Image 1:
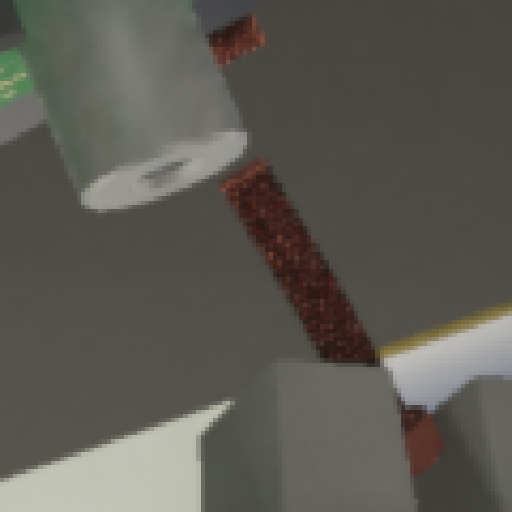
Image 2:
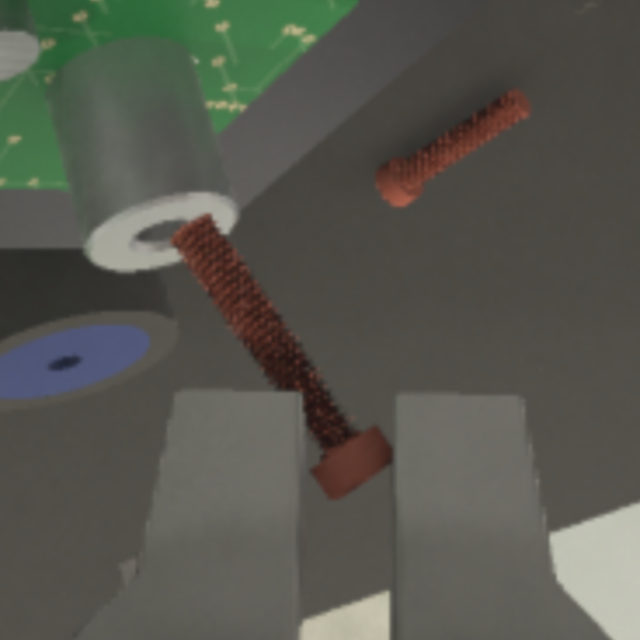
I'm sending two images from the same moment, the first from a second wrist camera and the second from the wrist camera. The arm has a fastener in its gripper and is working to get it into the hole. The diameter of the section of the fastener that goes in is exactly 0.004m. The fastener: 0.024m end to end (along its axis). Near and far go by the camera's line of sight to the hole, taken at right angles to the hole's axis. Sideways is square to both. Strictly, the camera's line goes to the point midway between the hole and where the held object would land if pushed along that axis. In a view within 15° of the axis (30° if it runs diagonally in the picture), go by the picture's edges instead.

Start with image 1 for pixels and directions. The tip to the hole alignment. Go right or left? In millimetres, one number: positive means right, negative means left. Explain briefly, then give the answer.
Tip at (241, 171), hole at (166, 175)
Gap along the axis ≈ 2.5 mm
Pushed straight in, it lands at (227, 137)
Its miss has a component of 70.9 px right
Scale that way ≈ 14.16 px/mm
Offset = 70.9 / 14.16 = 5.0 mm
=> -5.0
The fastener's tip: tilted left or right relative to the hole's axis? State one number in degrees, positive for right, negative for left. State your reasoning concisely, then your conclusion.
Tip at (241, 171)
10 mm back along its center line: (316, 298)
If it were straight, that would be at (296, 310)
The difference has a component of 24.4 px right
At about 14.43 px/mm, that's 24.4 / 14.43 = 1.7 mm
Its rear end leans asin(1.7 / 10) = 10° that way, so its tip points left
=> -10
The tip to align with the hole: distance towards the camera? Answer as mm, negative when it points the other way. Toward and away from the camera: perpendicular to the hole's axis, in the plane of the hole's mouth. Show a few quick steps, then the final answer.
Image 1: tip at (241, 171), hole at (166, 175)
Image 2: tip at (190, 227), hole at (163, 236)
Let g be the gap along the axis, d the offset away from image 1's camera, and s the offset to the right in image 1
s ≈ 5.0 mm
In image 1 it looks 1.5 mm out along the axis: 0.98 g + 0.22 d = 1.5
In image 2 it looks 2.1 mm across the axis (right is positive): 0.53 d + 0.85 s = 2.1
Solving: g = 2.4 mm, d = -4.1 mm
=> -4.1
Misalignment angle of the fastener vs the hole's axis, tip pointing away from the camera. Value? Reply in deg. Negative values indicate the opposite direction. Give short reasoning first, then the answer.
If it were straight, the fastener would be seen about 78° from end-on
It's seen about 97° from end-on
Its rear end leans 97 - 78 = 19° away from the camera, so its tip points towards the camera
=> -19
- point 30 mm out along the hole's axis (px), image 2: (266, 589)
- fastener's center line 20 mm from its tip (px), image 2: (338, 441)
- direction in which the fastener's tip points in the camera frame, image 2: [-0.57, -0.82, -0.09]
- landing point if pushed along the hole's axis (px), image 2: (181, 199)
